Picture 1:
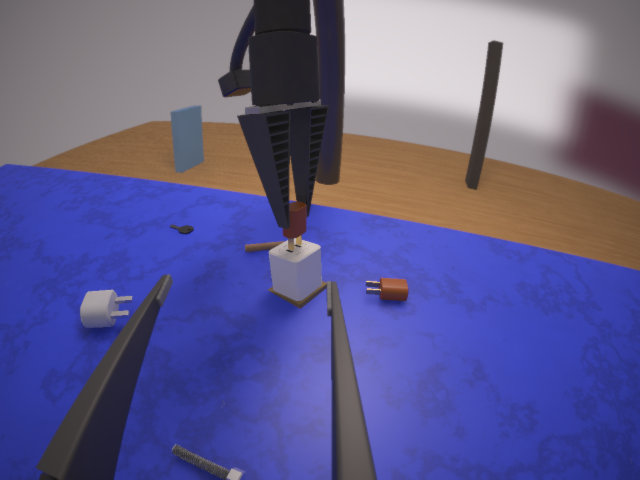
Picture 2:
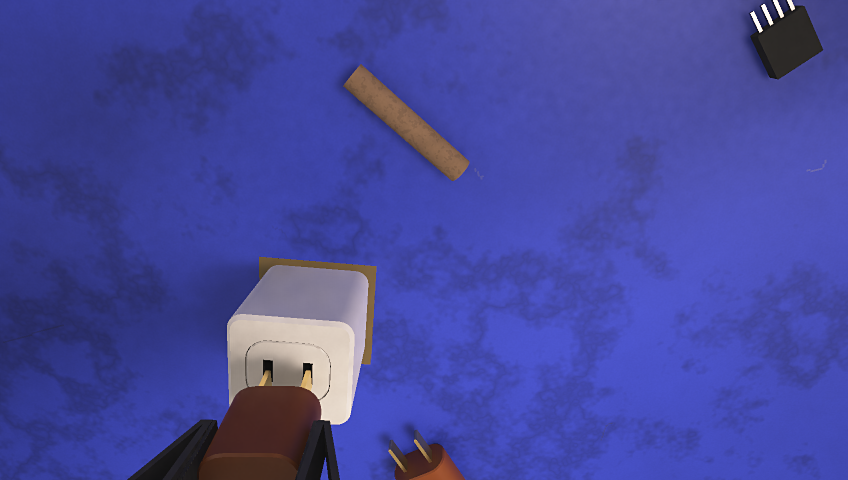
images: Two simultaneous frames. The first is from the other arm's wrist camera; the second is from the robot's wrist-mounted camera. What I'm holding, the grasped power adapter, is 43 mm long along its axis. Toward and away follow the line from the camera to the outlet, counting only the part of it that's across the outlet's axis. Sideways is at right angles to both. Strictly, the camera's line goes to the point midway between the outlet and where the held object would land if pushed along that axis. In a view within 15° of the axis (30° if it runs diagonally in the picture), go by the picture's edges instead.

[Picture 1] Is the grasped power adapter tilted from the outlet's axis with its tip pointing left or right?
Left

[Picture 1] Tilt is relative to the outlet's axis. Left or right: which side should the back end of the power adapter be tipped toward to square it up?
Left

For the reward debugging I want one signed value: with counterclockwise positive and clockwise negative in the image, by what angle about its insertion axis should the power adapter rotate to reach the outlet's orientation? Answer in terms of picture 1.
-4.5°

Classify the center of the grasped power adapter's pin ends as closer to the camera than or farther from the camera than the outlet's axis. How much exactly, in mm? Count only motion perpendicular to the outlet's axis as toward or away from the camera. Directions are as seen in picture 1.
Closer, 0.2 mm

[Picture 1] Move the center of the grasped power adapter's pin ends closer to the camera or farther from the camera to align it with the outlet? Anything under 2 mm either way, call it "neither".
neither

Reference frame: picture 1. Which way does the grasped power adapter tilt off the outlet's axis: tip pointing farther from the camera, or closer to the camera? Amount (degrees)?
Farther, 0.8°

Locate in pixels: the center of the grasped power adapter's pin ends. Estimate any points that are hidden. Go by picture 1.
(295, 247)

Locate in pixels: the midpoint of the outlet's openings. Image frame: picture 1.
(293, 248)

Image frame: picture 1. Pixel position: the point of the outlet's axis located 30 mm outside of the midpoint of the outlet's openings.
(291, 220)

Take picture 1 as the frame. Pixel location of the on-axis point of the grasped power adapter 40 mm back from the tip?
(294, 208)

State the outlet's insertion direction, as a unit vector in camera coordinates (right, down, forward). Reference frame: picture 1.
[0.04, 0.90, 0.44]

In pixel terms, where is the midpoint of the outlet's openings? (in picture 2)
(287, 372)

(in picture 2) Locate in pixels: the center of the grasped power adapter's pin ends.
(289, 378)

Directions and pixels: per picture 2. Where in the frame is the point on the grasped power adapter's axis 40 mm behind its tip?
(253, 473)

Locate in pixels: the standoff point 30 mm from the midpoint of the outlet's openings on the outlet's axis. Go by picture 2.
(260, 433)

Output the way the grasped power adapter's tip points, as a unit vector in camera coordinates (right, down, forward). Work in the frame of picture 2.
[-0.02, -0.34, 0.94]

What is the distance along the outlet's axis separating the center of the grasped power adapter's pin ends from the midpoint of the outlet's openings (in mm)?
1.4 mm

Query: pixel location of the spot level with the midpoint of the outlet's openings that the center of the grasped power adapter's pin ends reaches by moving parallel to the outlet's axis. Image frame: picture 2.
(290, 375)

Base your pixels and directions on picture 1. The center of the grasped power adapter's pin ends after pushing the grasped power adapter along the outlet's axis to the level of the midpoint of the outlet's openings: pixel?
(295, 248)
